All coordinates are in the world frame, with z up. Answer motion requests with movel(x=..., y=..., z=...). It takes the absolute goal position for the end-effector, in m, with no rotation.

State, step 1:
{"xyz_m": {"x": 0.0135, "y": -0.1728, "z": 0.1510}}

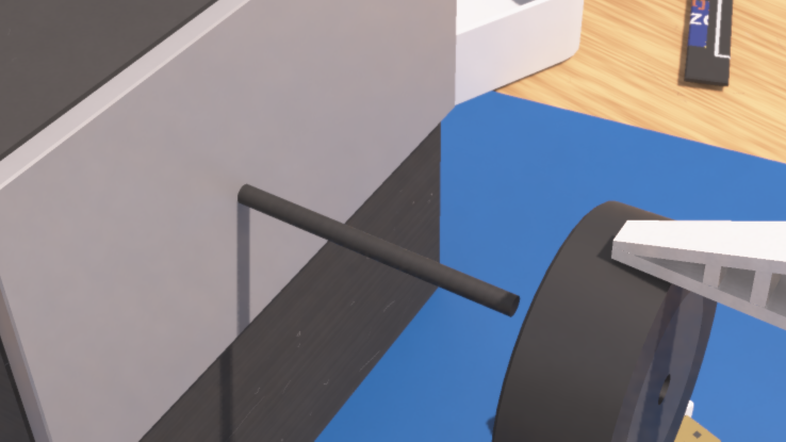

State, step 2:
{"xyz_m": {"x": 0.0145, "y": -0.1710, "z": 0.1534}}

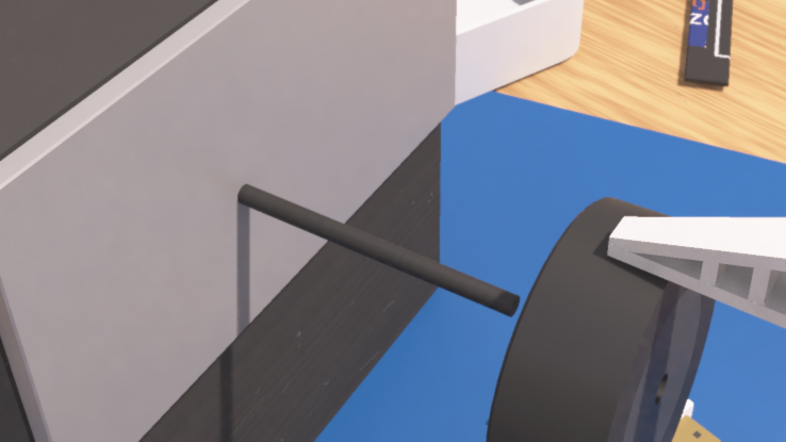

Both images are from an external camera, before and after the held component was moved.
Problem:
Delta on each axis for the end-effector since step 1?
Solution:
{"x": 0.0010, "y": 0.0018, "z": 0.0024}

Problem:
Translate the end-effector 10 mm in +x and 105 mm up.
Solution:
movel(x=0.0245, y=-0.1710, z=0.2584)
